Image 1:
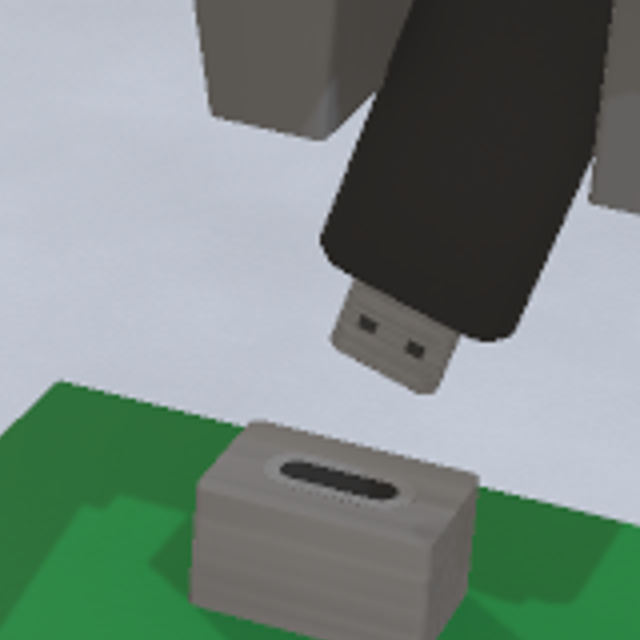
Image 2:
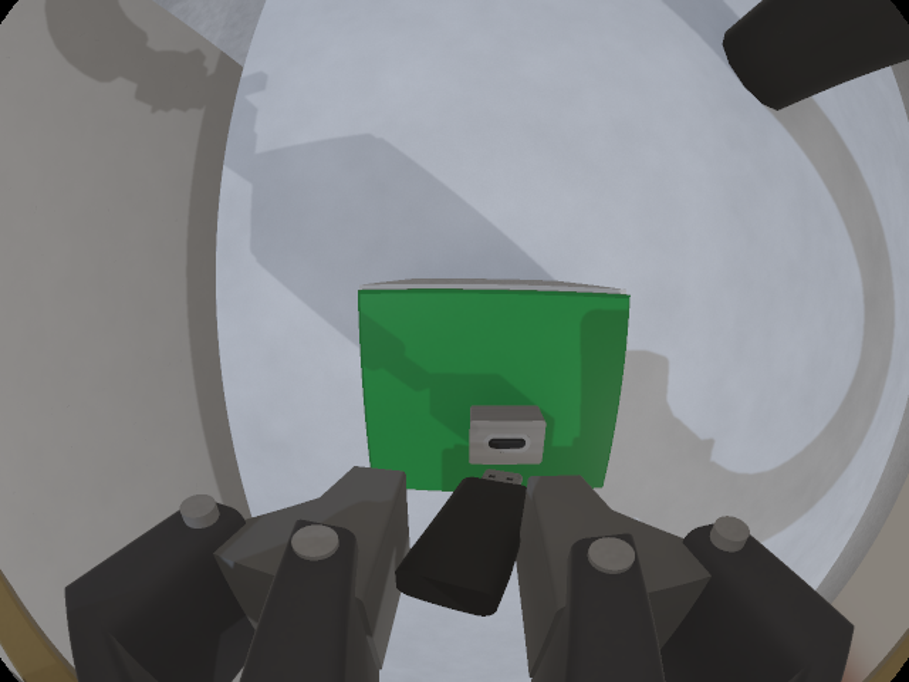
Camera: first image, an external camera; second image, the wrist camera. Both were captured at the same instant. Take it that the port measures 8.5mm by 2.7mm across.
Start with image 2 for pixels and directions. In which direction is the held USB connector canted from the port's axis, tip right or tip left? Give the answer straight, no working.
right
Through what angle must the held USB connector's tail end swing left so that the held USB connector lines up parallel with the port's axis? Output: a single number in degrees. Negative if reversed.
-15
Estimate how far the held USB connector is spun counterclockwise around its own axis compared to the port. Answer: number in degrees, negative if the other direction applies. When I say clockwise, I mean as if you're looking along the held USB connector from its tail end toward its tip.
-1
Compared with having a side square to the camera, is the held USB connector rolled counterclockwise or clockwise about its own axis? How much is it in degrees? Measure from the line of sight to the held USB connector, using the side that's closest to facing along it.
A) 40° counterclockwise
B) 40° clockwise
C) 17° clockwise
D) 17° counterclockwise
D
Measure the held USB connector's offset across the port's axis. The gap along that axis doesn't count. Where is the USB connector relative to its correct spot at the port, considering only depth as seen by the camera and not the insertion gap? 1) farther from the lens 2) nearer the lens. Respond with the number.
1
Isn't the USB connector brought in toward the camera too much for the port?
No
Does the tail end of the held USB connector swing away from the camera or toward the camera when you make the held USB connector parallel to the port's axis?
away
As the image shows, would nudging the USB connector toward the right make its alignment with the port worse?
No
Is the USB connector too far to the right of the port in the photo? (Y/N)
N
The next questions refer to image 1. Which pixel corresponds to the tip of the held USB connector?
[382, 365]
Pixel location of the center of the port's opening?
[339, 480]
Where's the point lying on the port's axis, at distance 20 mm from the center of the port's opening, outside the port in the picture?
[364, 214]
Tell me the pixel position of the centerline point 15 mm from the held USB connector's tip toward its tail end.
[454, 194]
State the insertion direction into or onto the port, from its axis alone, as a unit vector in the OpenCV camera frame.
[-0.06, 0.92, 0.38]
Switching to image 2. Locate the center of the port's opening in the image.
[507, 443]
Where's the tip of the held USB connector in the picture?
[503, 475]
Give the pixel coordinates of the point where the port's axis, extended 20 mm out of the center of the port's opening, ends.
[516, 495]
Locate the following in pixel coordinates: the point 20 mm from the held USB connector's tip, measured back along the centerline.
[477, 528]
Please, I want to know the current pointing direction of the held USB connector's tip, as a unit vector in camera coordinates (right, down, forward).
[0.33, -0.09, 0.94]
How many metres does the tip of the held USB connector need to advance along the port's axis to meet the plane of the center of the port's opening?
0.0073 m
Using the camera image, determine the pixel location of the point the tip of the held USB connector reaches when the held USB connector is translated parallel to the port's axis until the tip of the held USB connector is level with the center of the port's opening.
[501, 458]
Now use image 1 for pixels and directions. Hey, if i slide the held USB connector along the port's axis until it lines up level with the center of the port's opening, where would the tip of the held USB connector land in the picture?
[373, 459]
